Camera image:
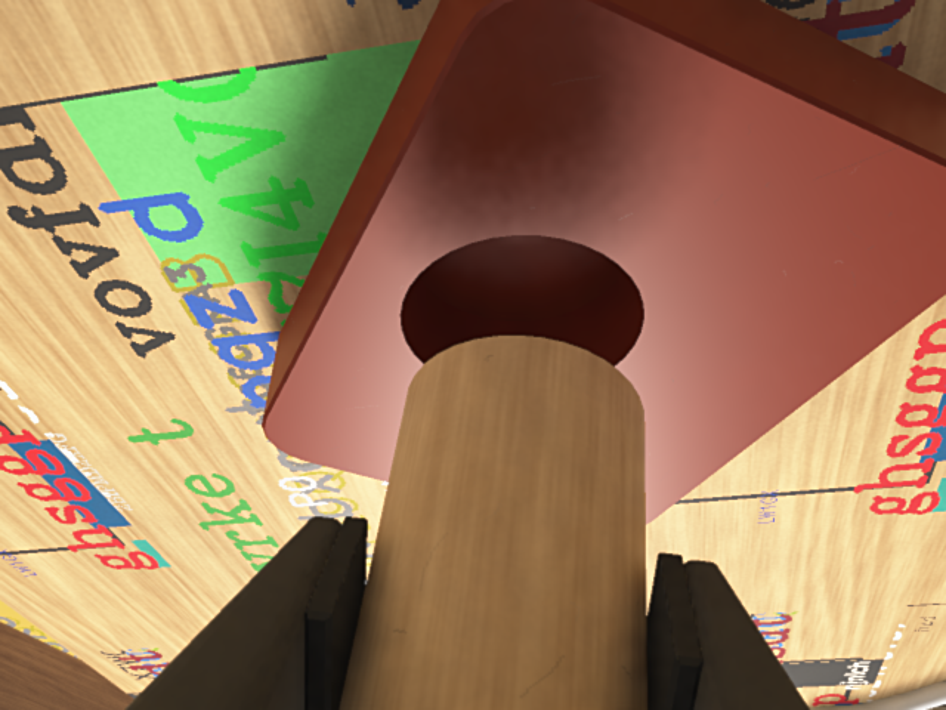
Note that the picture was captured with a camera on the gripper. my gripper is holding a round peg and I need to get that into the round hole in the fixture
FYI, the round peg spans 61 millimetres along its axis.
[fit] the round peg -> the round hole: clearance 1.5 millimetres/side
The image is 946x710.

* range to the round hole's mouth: 12.1 cm
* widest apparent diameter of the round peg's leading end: 239 px
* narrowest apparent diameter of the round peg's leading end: 149 px
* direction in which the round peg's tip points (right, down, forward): [0.12, -0.74, 0.67]
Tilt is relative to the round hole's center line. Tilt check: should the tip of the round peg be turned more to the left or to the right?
left
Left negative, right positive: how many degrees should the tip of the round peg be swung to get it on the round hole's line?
-6°
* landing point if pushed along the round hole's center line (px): (521, 324)
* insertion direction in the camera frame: [0.02, -0.78, 0.63]
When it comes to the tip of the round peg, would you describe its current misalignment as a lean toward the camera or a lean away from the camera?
Away
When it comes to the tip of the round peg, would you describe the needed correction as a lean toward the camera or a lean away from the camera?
Toward
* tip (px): (523, 418)
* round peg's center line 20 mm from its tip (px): (508, 564)
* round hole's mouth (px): (521, 323)
